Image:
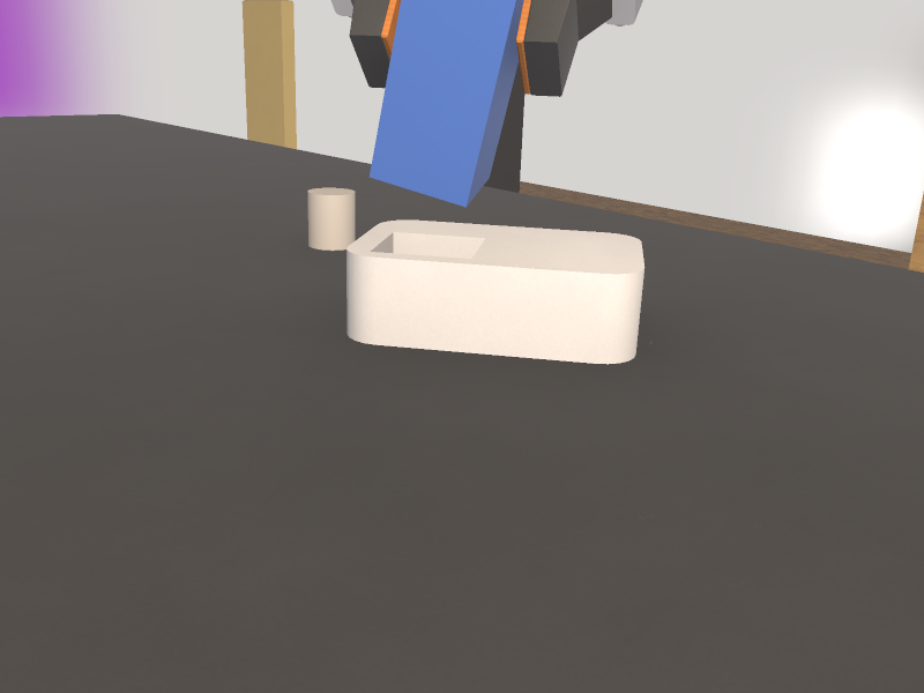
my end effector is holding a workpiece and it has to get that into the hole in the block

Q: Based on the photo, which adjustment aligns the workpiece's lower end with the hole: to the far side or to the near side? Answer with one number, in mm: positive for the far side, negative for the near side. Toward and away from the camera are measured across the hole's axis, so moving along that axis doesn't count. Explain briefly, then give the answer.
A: Leading end at [431, 177], hole at [430, 244]
Gap along the axis ≈ 18.9 mm
Pushed straight in, it lands at [430, 244]
Its miss has a component of 0.2 px to the near side
Scale that way ≈ 0.75 px/mm
Offset = 0.2 / 0.75 = 0.3 mm
Final answer: +0.3
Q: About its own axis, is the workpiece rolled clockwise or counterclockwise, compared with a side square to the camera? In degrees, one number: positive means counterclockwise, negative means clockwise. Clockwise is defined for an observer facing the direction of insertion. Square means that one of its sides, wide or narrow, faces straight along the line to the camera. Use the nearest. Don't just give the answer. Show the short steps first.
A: Across its leading end, its midline runs from [385, 163] to [478, 191]
Square to the camera, that would run from [383, 166] to [479, 188]
So it's rolled about 12° clockwise
Final answer: -12
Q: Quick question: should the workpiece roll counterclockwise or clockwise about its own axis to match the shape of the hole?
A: Counterclockwise
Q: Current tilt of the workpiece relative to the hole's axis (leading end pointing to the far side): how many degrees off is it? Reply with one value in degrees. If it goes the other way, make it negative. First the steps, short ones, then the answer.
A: If it were straight, the workpiece would be seen about 82° from end-on
It's seen about 70° from end-on
Its upper end leans 82 - 70 = 12° to the near side, so its leading end points to the far side
Final answer: +12
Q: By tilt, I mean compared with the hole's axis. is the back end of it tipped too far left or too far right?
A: right
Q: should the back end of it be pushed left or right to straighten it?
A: left
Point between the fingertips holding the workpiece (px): [457, 66]
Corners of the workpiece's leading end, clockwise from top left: [369, 177], [400, 150], [489, 177], [466, 207]
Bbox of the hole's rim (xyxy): [369, 232, 485, 258]
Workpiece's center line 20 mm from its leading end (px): [447, 107]
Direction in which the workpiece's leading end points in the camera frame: [-0.22, 0.84, 0.50]
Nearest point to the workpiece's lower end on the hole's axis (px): [431, 177]
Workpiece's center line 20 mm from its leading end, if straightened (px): [433, 102]
